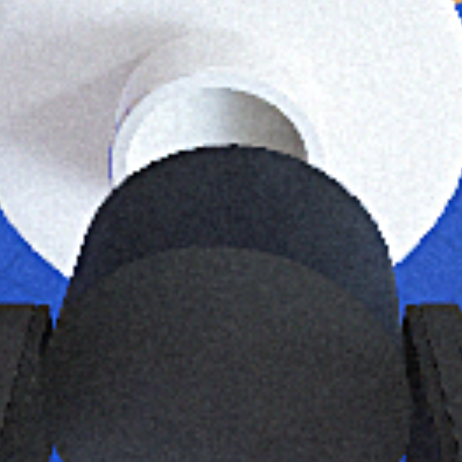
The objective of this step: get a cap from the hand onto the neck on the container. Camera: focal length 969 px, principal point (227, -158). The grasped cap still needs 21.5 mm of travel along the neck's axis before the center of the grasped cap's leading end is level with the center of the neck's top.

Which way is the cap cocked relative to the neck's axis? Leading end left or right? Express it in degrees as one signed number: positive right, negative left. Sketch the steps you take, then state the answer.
Leading end at (235, 283)
10 mm back along its center line: (228, 355)
If it were straight, that would be at (234, 355)
The difference has a component of 6.3 px left
At about 10.41 px/mm, that's 6.3 / 10.41 = 0.6 mm
Its rear end leans asin(0.6 / 10) = 3° that way, so its leading end points right
Answer: 3
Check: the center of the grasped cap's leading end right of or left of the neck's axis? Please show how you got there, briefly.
Leading end at (235, 283), neck at (218, 169)
Gap along the axis ≈ 21.5 mm
Pushed straight on, it lands at (236, 166)
Its miss has a component of 17.9 px right
Scale that way ≈ 7.84 px/mm
Offset = 17.9 / 7.84 = 2.3 mm
Answer: right
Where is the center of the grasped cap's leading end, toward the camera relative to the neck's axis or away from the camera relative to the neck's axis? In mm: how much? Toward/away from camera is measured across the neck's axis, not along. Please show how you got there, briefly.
Leading end at (235, 283), neck at (218, 169)
Gap along the axis ≈ 21.5 mm
Pushed straight on, it lands at (236, 166)
Its miss has a component of 3.9 px toward the camera
Scale that way ≈ 6.91 px/mm
Offset = 3.9 / 6.91 = 0.6 mm
Answer: 0.6 mm toward
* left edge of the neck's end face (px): (111, 166)
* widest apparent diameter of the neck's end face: 213 px
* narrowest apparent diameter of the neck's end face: 186 px
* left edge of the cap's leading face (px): (79, 272)
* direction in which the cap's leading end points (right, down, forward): [0.07, -0.25, 0.96]
